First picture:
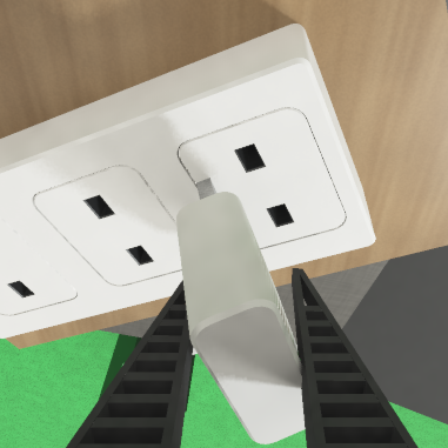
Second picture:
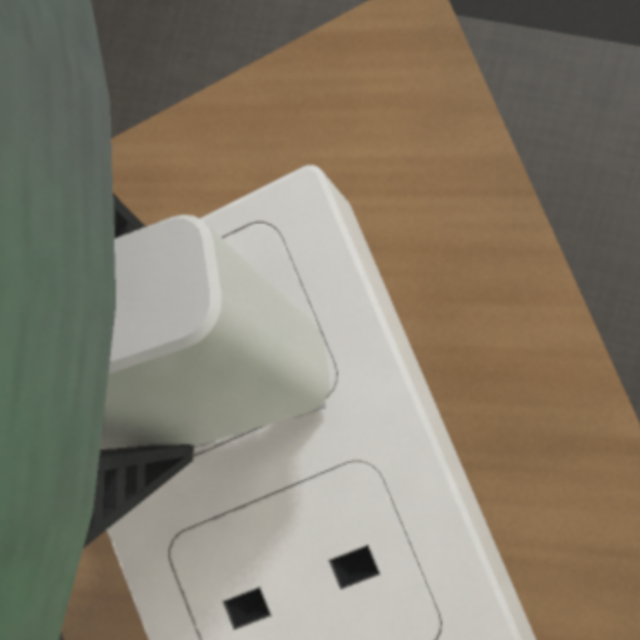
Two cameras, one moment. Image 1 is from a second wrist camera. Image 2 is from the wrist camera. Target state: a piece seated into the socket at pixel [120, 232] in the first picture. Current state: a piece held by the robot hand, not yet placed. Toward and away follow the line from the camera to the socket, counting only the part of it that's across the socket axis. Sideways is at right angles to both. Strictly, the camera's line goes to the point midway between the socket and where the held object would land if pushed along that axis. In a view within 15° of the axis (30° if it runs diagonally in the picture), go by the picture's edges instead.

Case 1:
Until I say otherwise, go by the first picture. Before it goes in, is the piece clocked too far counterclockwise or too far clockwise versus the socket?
clockwise
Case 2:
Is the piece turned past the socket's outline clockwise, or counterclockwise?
clockwise
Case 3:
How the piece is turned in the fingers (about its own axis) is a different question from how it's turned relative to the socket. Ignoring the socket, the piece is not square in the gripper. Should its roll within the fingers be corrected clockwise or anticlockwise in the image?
Clockwise
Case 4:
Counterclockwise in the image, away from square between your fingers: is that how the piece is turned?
Yes
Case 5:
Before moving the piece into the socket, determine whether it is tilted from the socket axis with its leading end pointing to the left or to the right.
Left
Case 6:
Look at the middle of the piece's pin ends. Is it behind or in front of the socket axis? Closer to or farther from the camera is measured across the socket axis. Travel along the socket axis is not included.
In front
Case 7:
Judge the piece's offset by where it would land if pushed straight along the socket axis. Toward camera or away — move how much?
17.0 mm away from the camera.
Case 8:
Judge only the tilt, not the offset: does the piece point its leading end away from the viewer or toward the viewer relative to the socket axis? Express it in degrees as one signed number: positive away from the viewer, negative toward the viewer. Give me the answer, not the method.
11
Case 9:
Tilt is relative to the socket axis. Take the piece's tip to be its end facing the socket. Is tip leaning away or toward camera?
away
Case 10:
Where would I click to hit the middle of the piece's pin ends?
[219, 217]
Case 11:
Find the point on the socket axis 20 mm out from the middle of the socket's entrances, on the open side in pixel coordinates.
[98, 287]
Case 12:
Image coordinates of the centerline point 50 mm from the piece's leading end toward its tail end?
[261, 374]
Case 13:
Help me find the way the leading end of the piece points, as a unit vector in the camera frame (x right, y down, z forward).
[-0.24, -0.47, 0.85]
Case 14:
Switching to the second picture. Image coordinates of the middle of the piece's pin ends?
[254, 420]
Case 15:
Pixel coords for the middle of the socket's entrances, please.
[299, 588]
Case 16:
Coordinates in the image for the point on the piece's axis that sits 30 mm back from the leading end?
[157, 377]
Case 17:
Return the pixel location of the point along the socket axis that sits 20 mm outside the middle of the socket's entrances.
[261, 631]
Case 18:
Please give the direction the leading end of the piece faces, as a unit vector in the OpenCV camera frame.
[0.28, 0.27, 0.92]
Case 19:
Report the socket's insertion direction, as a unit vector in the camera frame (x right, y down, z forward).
[0.18, 0.00, 0.98]
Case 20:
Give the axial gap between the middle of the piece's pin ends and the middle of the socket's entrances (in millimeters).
1.0 mm
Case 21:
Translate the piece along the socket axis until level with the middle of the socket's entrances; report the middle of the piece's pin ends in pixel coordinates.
[256, 419]
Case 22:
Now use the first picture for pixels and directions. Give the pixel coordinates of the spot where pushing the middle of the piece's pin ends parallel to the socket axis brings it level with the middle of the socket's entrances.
[220, 214]
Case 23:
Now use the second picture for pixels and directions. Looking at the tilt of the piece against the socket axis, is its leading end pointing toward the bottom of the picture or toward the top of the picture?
Down
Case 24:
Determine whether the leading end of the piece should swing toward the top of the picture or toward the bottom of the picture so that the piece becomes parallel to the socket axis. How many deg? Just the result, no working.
Up, 16°
